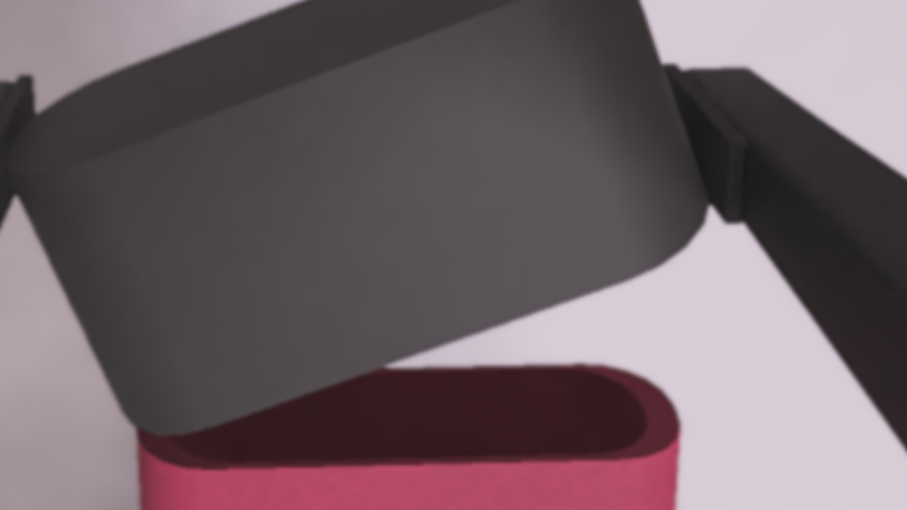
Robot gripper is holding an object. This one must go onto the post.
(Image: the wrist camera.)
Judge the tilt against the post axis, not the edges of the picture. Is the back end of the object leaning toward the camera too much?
Yes
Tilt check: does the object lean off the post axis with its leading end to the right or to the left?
Right
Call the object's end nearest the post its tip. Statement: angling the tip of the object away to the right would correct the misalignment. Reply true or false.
false
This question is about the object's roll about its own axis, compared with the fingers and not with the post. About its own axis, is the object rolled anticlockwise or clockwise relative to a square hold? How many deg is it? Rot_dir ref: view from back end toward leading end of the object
0.1 degrees anticlockwise
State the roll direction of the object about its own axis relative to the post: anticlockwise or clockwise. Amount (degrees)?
0.6 degrees clockwise
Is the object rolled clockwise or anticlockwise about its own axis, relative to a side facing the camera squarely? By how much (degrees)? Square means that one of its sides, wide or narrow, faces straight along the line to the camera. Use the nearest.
5.8 degrees clockwise
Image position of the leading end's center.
(406, 291)
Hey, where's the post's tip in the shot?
(406, 413)
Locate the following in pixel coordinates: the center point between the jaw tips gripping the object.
(347, 104)
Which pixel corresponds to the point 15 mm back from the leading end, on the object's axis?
(340, 129)
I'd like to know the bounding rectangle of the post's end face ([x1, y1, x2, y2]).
[138, 363, 679, 469]
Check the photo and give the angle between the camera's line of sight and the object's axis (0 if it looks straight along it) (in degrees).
60.5
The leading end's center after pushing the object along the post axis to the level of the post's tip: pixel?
(405, 411)
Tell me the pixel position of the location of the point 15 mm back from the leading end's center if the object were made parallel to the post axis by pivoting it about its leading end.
(407, 116)
